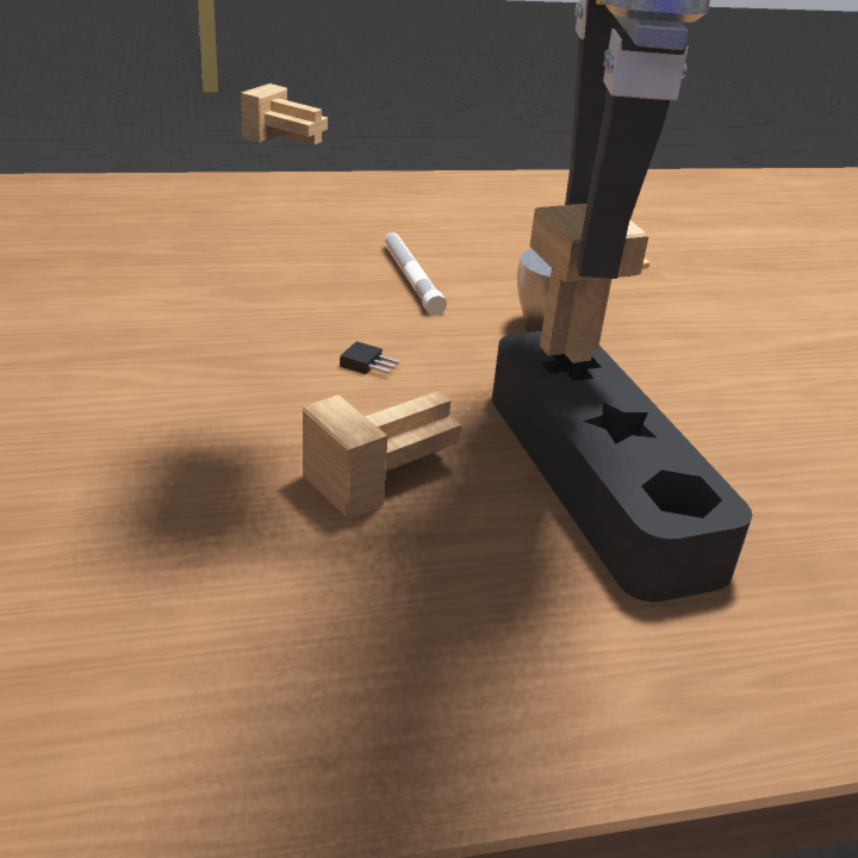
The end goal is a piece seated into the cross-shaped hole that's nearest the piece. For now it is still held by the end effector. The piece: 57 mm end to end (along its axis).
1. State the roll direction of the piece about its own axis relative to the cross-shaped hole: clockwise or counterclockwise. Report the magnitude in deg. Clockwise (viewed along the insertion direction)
Counterclockwise, 2 degrees

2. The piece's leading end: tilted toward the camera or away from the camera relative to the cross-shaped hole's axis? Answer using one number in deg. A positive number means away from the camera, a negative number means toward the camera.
1

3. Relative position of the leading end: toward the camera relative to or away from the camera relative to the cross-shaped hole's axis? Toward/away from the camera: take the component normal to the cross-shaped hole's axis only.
Toward

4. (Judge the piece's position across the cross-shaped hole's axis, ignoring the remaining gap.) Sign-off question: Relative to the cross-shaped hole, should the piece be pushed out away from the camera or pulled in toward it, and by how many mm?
Out away from the camera, 4.4 mm

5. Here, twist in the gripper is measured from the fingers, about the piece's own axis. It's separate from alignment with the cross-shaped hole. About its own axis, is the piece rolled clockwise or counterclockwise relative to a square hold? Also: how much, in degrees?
Counterclockwise, 21 degrees

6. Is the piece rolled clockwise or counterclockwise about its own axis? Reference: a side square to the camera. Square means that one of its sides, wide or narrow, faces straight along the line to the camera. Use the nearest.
Counterclockwise
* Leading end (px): [569, 347]
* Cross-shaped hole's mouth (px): [571, 364]
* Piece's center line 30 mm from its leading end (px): [580, 283]
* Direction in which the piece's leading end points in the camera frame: [-0.07, 0.82, 0.57]
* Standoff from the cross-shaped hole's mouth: 10.5 mm
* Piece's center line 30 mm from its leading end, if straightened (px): [580, 282]
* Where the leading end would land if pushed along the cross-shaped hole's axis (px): [565, 369]
